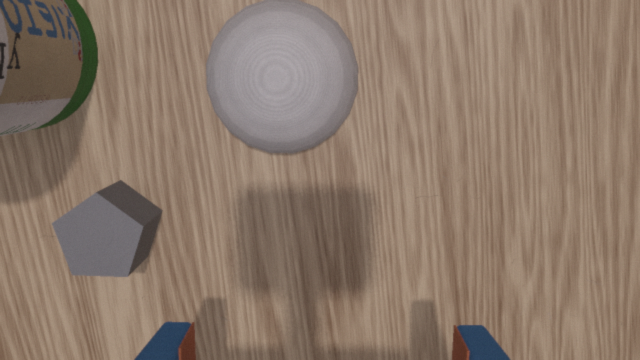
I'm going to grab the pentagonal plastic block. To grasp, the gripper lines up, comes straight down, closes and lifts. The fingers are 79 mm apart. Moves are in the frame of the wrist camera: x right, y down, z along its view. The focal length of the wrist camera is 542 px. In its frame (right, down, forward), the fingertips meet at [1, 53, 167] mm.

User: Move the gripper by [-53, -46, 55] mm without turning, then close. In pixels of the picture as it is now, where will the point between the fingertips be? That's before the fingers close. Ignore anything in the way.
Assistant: [192, 196]

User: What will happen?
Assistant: A finger hits the pentagonal plastic block on the way in.

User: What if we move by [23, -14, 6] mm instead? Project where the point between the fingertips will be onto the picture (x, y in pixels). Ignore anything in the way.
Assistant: [395, 302]

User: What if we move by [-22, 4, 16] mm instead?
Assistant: [259, 348]

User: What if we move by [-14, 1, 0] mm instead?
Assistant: [278, 356]

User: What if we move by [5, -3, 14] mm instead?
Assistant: [339, 329]

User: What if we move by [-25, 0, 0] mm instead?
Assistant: [242, 351]

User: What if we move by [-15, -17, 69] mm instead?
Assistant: [288, 261]
